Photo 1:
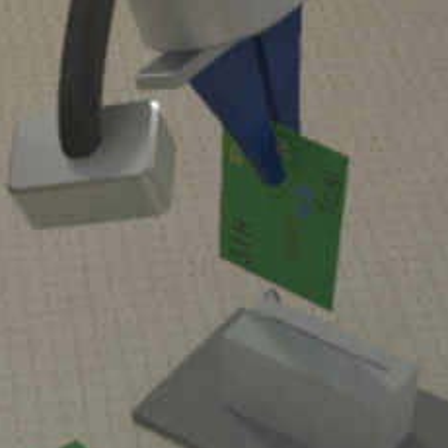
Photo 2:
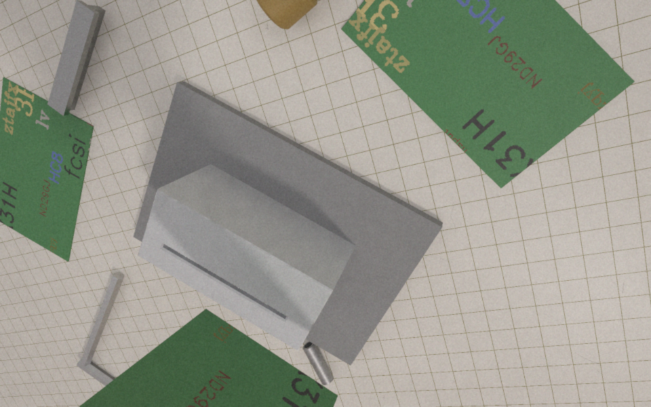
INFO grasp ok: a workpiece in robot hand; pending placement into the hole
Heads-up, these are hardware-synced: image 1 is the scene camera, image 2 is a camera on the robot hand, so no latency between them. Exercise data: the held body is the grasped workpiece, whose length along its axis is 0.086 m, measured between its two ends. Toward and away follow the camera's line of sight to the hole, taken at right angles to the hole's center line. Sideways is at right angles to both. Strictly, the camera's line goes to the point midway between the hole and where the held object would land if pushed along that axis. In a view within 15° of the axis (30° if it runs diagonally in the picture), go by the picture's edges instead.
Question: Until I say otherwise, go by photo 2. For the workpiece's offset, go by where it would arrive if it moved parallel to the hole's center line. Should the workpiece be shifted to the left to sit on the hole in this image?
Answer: Yes
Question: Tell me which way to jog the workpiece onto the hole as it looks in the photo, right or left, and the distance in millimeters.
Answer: Left, 28.8 millimeters
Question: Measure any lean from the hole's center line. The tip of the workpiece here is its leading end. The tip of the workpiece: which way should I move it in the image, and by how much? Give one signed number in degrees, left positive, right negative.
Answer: 5°
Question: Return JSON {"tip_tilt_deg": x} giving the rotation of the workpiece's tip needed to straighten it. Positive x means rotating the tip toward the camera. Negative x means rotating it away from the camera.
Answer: {"tip_tilt_deg": 8}
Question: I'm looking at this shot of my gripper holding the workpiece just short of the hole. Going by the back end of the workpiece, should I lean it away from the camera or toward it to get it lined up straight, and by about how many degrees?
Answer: Away from the camera, 8°
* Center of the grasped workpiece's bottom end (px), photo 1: (274, 283)
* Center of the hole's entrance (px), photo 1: (328, 342)
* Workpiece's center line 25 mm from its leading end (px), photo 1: (277, 242)
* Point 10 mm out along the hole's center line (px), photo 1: (331, 324)
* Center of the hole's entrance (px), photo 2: (222, 281)
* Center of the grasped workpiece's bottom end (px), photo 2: (269, 351)
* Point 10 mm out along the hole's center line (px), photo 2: (208, 295)
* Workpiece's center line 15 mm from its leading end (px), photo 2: (251, 376)
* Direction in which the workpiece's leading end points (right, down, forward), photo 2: [0.26, -0.18, 0.95]
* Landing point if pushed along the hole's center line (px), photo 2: (285, 325)
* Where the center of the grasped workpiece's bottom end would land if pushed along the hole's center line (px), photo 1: (271, 311)
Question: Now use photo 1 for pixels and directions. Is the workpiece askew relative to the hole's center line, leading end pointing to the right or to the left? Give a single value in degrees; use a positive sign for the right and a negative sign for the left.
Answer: 1
